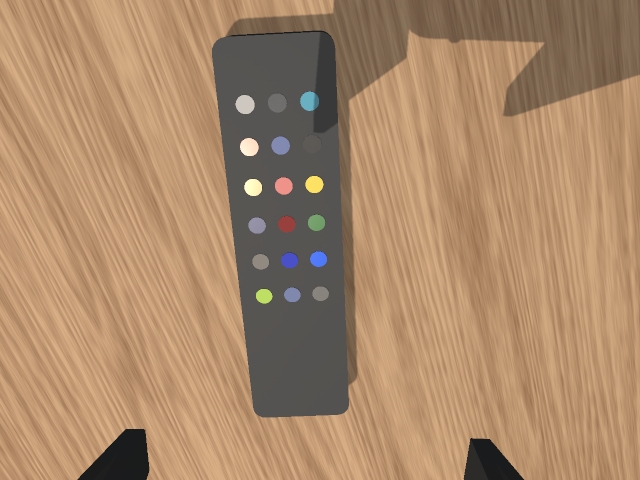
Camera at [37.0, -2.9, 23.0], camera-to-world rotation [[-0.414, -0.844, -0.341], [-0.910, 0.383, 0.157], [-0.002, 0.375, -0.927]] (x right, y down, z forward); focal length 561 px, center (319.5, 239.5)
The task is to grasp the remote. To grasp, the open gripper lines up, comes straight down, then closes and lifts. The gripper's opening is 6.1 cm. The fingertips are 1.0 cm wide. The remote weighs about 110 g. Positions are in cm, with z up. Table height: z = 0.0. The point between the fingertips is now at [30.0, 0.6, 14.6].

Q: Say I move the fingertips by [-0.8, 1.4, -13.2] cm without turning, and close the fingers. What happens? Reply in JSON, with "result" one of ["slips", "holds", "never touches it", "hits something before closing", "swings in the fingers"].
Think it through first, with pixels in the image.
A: Open fingertips: [218, 246] and [365, 251]
Their height above the table: 1.4 cm
Way in: clear.
The fingers overlap it by 0.4 cm from their tips.
Width at the pads: 4.4 cm
Once gripped, the pads press on it about 5° from head-on.
Weight: about 110 g
Center of mass: [290, 243], 0.1 cm horizontally from the middle of where it's gripped
The pads can hold that.
Answer: {"result": "holds"}
